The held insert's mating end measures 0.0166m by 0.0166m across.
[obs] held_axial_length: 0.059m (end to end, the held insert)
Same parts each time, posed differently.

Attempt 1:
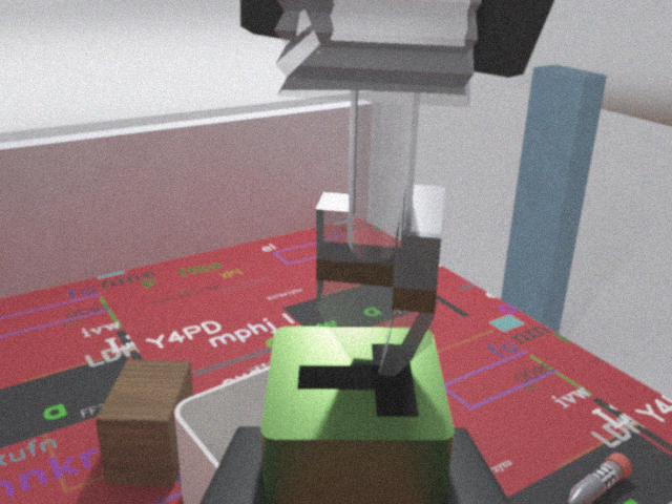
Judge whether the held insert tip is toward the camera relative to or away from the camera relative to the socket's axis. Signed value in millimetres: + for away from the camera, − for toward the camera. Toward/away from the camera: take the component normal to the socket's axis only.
3.9

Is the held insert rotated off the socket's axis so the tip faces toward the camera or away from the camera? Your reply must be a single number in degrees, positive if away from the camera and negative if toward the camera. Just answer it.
0

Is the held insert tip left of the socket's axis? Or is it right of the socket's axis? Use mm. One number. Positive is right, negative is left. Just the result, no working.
2.7

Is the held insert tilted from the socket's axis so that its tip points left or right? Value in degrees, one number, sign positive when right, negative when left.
0

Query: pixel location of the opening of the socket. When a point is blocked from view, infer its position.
(355, 377)

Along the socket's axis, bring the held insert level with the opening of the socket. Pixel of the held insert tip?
(374, 361)

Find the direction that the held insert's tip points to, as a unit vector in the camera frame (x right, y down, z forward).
[-0.02, 0.89, 0.46]

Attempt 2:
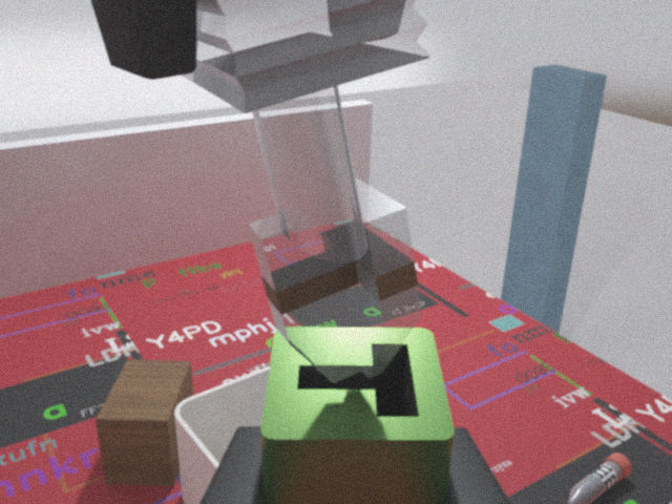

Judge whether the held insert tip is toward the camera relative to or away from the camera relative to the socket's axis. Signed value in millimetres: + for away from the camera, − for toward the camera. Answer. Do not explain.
-1.7

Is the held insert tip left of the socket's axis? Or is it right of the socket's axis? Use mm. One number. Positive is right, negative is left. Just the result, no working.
-0.7

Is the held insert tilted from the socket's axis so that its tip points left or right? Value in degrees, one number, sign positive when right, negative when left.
11

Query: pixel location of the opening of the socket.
(355, 377)

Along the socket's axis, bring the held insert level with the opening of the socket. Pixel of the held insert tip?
(350, 384)

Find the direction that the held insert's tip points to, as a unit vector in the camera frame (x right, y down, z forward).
[0.18, 0.88, 0.45]

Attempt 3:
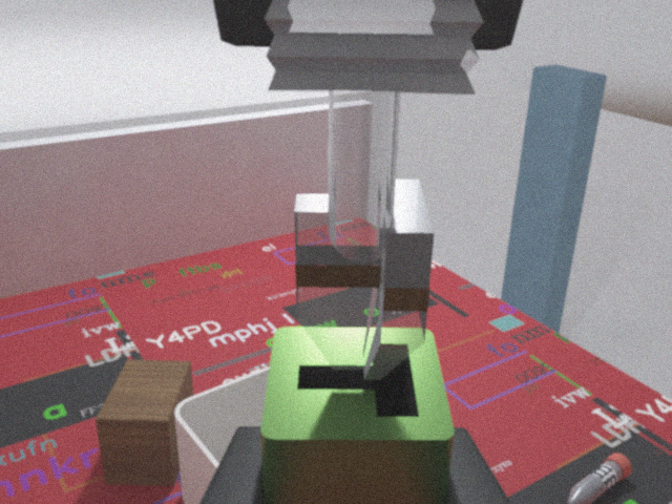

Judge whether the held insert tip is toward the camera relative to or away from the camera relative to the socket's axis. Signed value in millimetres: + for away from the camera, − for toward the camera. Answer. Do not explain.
0.0

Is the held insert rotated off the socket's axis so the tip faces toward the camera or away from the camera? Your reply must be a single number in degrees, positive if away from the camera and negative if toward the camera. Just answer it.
0

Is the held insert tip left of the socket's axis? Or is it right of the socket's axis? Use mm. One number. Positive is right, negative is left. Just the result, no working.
0.0

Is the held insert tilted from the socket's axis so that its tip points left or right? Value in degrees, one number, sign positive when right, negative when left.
0

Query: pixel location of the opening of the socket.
(355, 377)

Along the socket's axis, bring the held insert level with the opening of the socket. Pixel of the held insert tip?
(355, 377)

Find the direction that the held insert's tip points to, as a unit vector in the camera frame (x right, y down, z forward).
[-0.02, 0.89, 0.46]

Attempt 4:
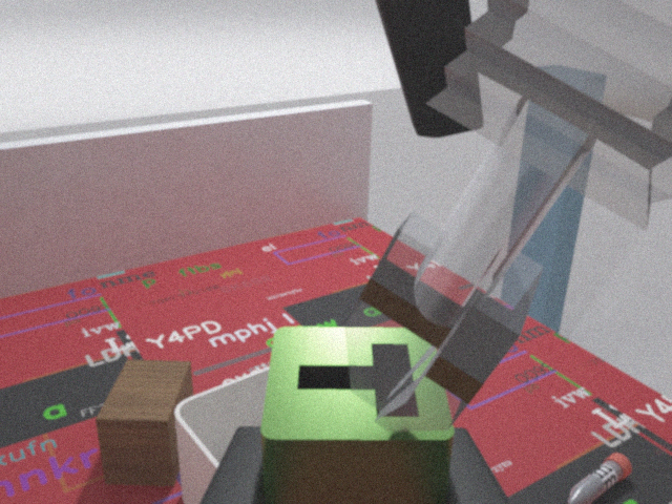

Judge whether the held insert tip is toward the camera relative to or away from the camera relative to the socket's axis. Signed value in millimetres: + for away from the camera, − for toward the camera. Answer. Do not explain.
-8.9

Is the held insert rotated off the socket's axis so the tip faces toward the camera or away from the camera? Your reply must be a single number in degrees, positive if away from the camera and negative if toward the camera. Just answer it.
7

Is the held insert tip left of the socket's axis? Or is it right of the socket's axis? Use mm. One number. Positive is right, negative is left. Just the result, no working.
2.9

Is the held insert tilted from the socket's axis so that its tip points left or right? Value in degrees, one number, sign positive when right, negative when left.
-22

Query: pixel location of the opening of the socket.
(355, 377)

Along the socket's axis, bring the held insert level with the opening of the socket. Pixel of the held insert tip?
(374, 419)

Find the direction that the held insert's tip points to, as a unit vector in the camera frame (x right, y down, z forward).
[-0.38, 0.76, 0.53]

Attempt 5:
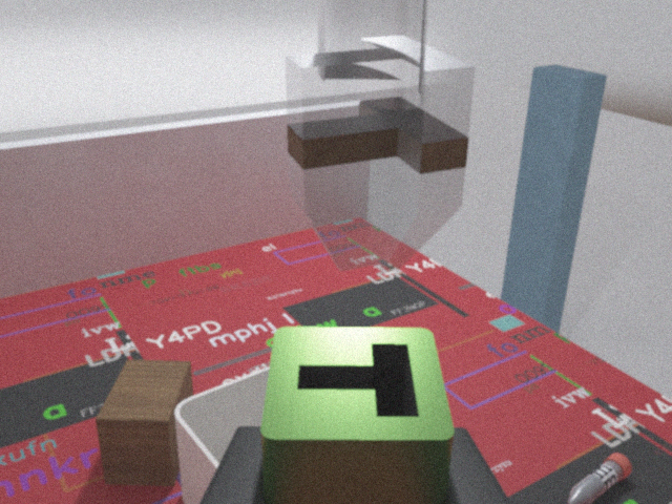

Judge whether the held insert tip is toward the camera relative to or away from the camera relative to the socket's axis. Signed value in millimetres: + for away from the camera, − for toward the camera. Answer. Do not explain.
-5.2

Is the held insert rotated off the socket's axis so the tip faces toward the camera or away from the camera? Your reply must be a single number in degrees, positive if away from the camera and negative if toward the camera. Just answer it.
1

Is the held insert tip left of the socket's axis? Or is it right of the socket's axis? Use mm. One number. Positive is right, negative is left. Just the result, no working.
0.5

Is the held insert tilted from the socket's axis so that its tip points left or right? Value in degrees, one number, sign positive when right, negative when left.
1

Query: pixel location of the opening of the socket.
(355, 377)

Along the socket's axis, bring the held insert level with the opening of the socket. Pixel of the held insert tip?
(358, 400)

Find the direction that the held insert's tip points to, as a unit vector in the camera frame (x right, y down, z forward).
[0.00, 0.88, 0.47]

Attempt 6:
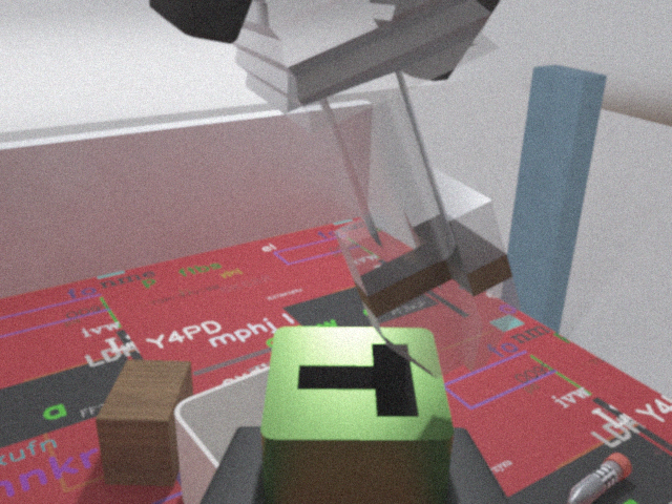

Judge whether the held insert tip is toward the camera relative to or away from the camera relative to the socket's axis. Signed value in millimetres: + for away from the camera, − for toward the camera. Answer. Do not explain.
-0.4

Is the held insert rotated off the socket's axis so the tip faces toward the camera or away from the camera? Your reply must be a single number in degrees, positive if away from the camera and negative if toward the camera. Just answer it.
3

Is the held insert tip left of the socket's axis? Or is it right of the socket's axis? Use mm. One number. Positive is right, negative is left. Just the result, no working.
13.9

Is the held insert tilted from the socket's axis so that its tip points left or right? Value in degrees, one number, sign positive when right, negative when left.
20

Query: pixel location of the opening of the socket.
(355, 377)

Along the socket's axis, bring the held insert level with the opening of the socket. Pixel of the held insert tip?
(451, 387)

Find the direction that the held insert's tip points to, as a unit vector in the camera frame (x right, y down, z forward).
[0.33, 0.83, 0.44]

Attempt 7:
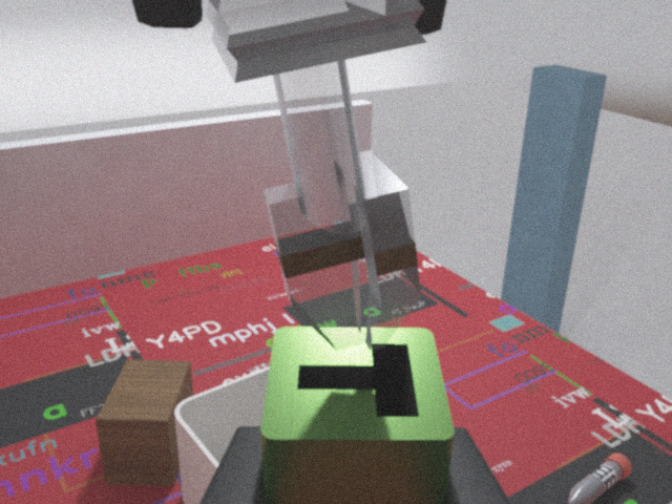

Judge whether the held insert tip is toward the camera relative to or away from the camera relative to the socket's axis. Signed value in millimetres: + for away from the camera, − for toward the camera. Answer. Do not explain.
3.3

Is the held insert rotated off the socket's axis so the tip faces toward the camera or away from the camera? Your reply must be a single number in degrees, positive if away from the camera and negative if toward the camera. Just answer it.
0

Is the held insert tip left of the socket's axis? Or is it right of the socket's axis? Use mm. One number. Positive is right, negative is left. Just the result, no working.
-0.1

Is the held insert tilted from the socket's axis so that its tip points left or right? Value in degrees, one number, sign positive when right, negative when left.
10

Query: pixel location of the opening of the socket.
(355, 377)

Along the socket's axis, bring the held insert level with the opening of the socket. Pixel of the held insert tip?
(355, 363)

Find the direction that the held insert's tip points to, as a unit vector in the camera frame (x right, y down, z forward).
[0.15, 0.88, 0.45]

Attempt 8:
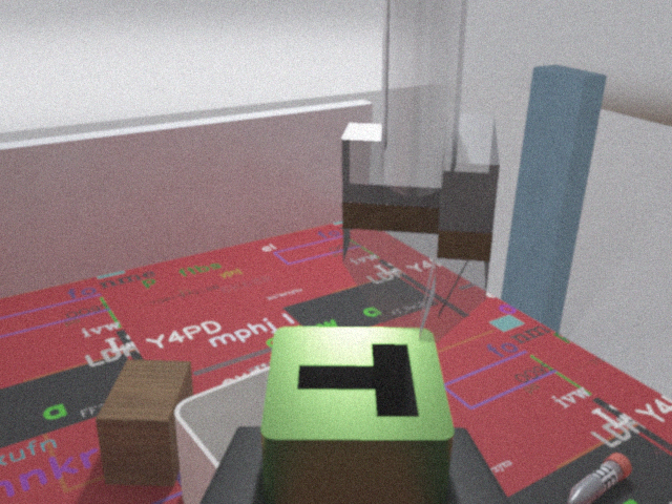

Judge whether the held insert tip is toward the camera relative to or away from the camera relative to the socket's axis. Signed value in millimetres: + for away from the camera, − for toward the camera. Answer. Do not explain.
-6.3

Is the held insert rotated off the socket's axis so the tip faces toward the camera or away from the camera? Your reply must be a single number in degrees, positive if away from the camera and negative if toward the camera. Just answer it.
1

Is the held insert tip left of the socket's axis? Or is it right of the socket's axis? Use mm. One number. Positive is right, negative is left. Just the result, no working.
7.2

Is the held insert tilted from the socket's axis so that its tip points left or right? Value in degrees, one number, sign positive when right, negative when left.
1

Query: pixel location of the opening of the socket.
(355, 377)

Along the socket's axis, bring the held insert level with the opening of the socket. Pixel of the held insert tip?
(405, 409)

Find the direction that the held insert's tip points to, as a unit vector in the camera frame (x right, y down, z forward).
[0.01, 0.88, 0.47]
